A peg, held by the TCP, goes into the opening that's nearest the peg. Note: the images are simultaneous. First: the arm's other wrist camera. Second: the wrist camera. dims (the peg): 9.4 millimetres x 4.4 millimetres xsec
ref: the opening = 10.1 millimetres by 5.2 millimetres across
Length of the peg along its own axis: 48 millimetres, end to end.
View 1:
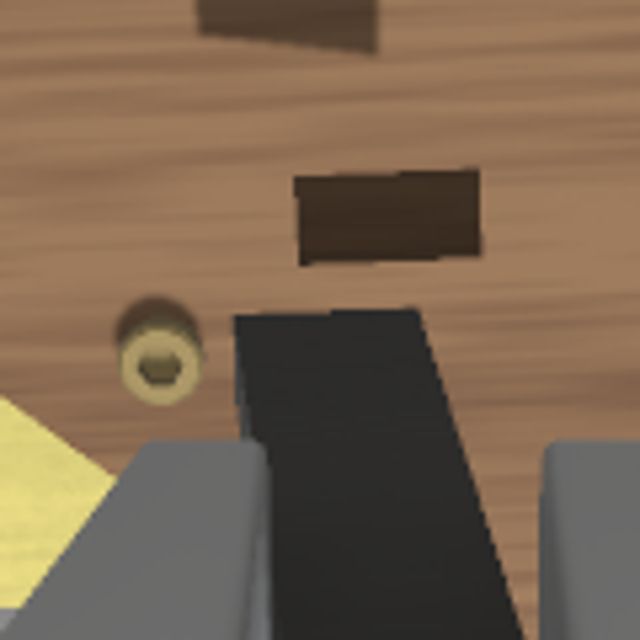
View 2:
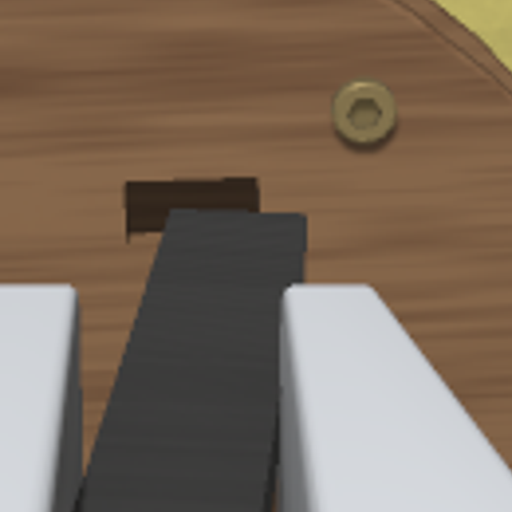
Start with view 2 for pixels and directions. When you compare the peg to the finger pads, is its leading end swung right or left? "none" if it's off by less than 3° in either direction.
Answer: Right

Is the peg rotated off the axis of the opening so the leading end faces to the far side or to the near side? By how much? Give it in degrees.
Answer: Far side, 0.6°

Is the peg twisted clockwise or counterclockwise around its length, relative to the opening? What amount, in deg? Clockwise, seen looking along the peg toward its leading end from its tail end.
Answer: Clockwise, 2.5°

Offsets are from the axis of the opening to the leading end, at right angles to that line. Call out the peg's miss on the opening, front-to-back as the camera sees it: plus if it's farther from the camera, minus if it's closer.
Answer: -2.7 mm

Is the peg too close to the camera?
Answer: Yes.

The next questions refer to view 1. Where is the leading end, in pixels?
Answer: (326, 351)

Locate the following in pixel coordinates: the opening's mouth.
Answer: (388, 217)

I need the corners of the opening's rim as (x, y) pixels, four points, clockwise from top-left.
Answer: (293, 176), (479, 168), (482, 258), (298, 265)

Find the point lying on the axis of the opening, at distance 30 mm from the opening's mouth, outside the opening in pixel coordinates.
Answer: (384, 425)

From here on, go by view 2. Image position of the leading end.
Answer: (238, 241)

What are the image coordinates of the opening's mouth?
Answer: (192, 211)

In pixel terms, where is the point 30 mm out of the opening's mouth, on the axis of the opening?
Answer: (194, 382)

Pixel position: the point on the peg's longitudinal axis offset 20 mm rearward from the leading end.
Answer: (211, 360)

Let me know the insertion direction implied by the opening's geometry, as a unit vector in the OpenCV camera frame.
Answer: [0.00, -0.33, 0.94]

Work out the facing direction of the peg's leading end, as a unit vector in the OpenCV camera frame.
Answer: [0.11, -0.32, 0.94]

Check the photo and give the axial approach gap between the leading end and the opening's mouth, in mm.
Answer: 13.3 mm

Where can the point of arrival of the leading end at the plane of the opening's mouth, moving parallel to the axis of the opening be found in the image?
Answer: (233, 176)

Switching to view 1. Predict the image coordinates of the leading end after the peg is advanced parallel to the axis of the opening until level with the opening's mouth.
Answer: (332, 265)

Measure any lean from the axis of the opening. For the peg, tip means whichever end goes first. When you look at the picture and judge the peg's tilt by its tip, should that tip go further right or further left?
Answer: The tip should go further right.
